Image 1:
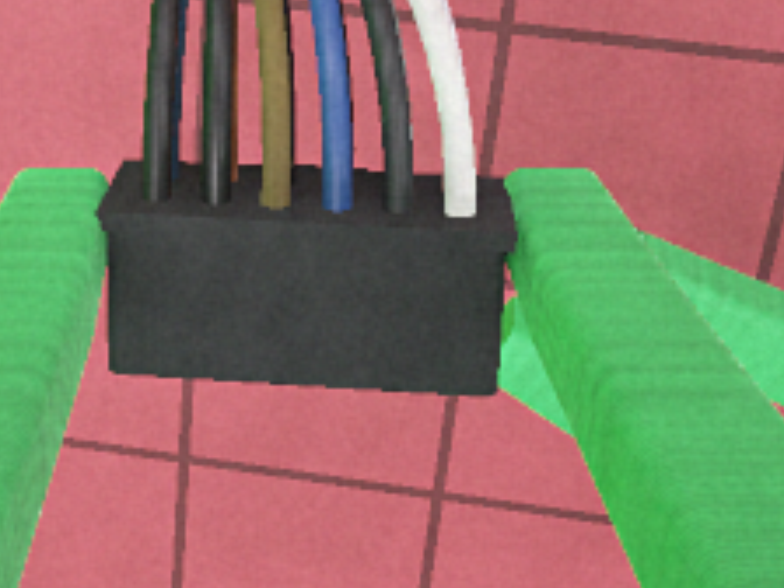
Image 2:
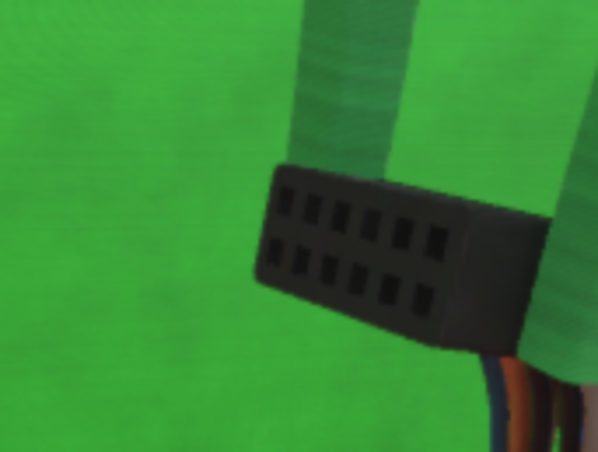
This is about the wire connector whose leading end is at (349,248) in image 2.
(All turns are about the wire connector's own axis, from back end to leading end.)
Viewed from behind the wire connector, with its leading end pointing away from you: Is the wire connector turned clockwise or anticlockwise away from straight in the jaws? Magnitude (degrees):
6° clockwise
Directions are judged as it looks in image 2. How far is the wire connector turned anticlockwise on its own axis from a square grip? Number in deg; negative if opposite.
6
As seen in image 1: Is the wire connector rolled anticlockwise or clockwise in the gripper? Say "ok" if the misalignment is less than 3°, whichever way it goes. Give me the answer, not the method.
clockwise
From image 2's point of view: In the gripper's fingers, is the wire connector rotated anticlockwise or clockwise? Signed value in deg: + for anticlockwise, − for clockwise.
6
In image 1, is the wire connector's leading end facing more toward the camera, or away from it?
away
